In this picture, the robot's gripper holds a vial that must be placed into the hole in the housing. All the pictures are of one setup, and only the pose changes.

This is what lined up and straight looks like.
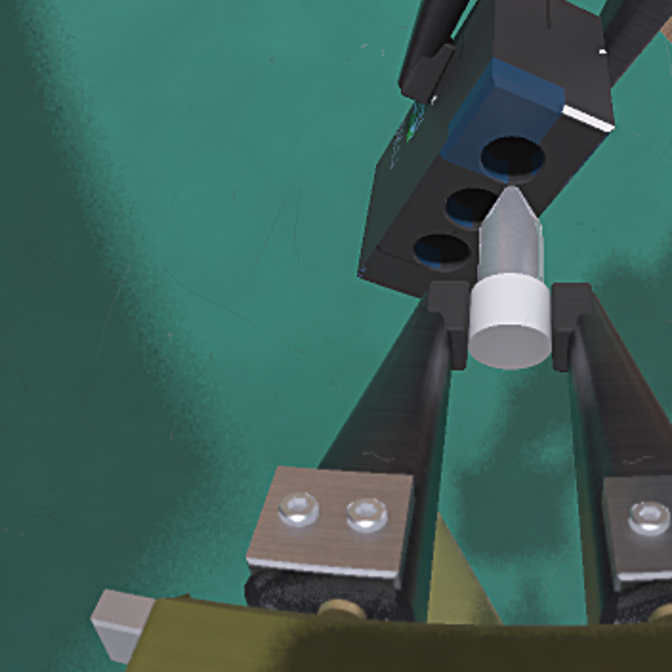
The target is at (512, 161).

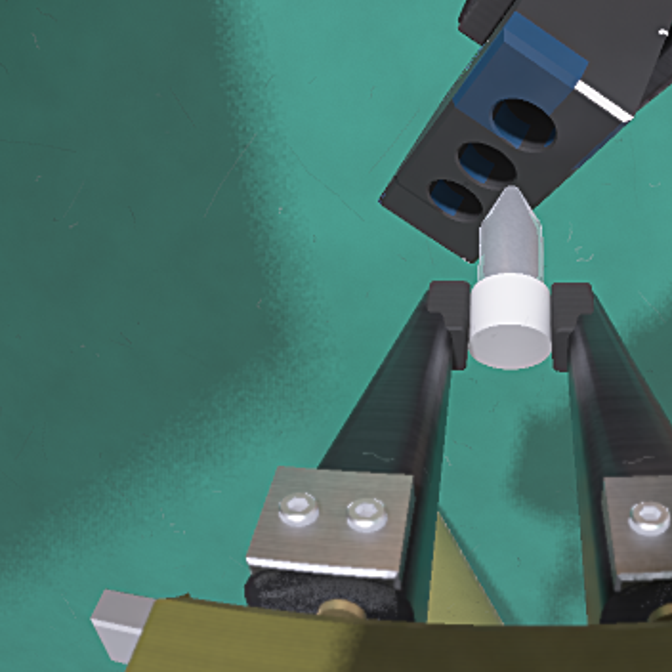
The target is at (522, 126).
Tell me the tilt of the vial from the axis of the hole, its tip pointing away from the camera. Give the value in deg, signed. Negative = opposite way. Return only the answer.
11.4
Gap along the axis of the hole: 5.3 mm

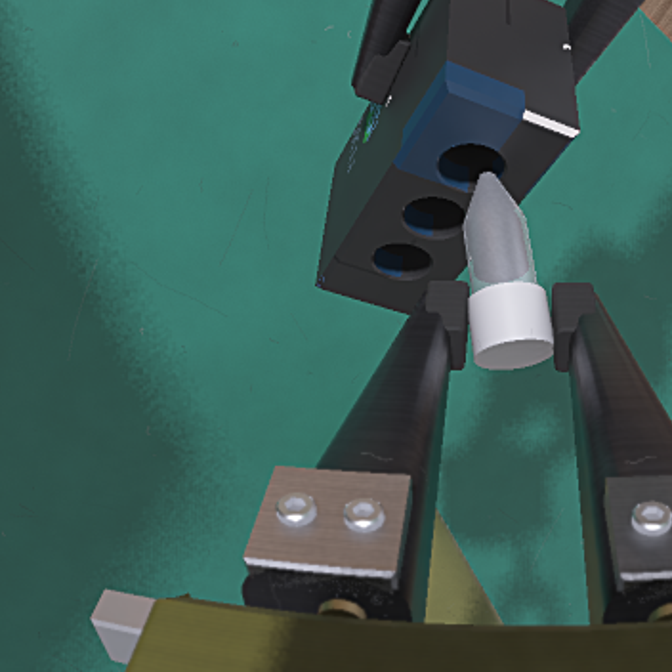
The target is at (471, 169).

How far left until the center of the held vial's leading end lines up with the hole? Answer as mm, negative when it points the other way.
3.5

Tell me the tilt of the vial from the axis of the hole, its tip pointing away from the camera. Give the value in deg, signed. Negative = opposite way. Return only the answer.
-9.3
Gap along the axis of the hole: 1.1 mm
